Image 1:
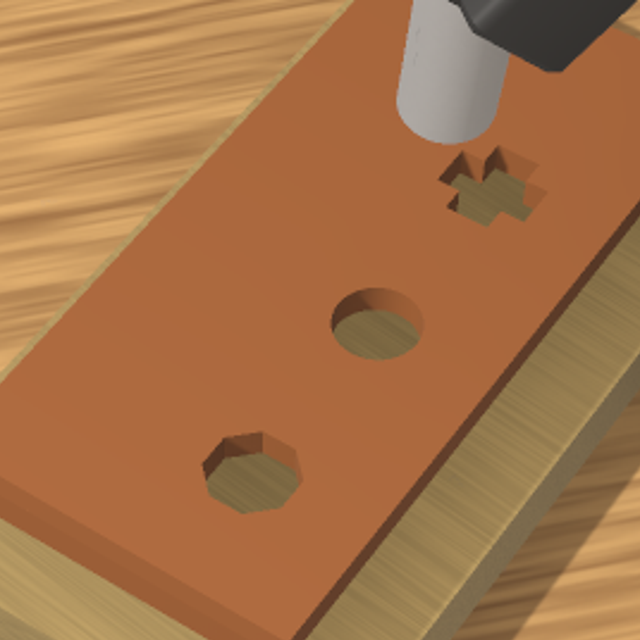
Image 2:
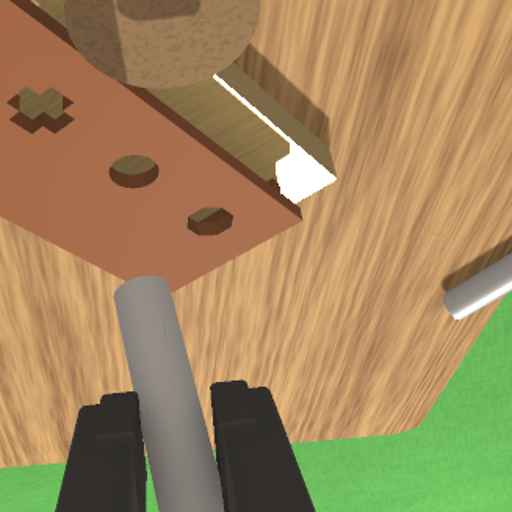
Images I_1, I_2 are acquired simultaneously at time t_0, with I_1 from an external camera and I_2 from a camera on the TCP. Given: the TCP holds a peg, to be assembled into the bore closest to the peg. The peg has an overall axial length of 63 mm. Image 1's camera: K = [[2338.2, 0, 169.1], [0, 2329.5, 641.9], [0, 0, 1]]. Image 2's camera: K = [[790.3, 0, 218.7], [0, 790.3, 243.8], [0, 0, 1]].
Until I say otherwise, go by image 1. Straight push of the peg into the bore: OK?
Not yet. Swing the peg's rear end 3° left and 7° to the far side, pivoting on its leading end. Shift the peg 0.57 cm left and 0.21 cm to the near side. Then push it straight in.
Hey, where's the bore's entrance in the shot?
[377, 323]
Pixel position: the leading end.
[446, 102]
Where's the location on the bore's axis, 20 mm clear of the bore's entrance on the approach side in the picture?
[385, 214]
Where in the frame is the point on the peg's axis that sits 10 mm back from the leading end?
[458, 45]
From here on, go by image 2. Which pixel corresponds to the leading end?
[141, 292]
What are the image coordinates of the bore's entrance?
[134, 172]
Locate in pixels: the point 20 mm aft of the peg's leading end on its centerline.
[163, 382]
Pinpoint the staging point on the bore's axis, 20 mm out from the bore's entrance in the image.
[138, 242]
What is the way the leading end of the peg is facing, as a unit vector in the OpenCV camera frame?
[-0.25, -0.78, 0.57]
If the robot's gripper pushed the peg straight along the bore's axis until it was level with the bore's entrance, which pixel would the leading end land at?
[132, 154]
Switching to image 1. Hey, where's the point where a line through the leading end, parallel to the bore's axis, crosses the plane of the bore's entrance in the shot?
[424, 313]
